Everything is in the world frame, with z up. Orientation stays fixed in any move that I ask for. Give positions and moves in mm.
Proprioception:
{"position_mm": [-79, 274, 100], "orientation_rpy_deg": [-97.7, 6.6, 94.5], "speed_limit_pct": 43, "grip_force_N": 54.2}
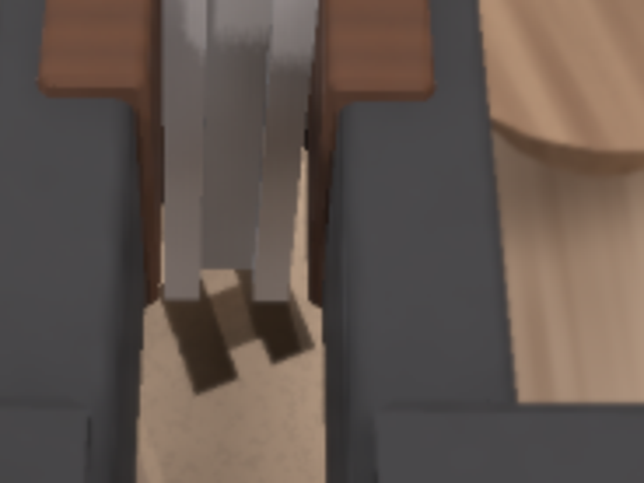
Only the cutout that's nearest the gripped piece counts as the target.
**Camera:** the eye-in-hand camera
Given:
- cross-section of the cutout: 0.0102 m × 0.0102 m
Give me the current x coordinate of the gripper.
-79
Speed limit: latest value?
43%
